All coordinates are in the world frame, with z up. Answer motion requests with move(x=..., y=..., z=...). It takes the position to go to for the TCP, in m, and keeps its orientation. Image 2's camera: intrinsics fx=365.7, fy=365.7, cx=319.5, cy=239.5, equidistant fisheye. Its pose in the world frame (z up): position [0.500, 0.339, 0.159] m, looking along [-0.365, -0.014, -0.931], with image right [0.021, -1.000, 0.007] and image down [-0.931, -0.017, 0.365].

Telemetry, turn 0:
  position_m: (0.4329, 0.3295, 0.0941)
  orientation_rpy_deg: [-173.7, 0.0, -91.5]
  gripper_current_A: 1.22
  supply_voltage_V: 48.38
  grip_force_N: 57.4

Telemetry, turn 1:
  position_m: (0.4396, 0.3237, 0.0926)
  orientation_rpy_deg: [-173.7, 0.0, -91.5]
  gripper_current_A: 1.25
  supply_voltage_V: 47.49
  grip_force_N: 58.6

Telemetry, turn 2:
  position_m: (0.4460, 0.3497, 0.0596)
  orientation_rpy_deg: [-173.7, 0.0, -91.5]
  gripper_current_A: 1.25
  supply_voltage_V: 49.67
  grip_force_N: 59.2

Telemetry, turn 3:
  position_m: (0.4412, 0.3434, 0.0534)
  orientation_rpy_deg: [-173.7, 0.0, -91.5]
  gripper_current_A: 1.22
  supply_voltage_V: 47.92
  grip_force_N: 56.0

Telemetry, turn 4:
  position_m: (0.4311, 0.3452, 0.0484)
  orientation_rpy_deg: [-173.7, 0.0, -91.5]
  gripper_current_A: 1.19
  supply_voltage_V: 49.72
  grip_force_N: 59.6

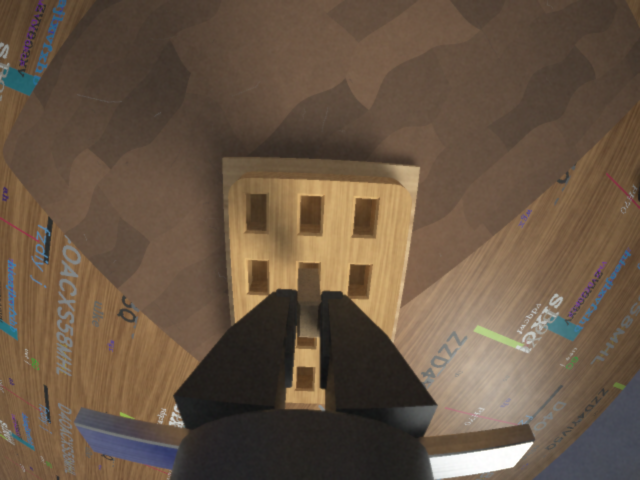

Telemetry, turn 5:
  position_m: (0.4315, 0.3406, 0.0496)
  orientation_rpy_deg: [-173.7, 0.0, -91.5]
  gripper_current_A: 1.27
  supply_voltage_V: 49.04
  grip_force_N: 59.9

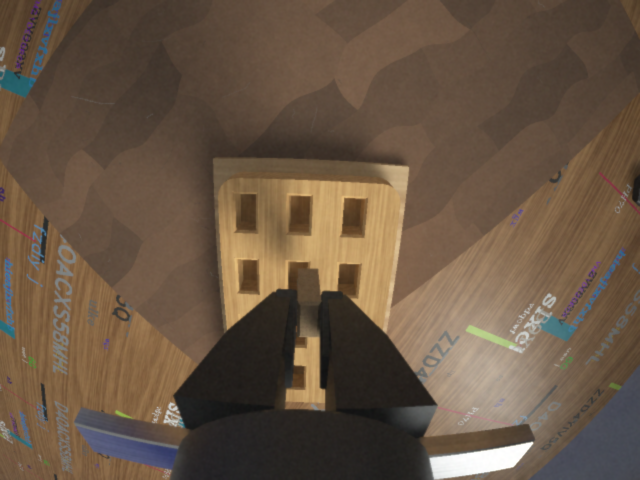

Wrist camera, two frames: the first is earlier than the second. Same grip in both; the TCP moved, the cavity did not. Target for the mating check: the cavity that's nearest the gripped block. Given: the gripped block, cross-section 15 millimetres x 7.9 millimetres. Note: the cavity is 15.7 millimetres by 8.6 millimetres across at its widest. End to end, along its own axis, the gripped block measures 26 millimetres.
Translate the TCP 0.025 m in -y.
move(x=0.4315, y=0.3156, z=0.0496)
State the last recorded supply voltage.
49.04 V
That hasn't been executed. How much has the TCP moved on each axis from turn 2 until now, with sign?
(-0.0145, -0.0091, -0.0100)
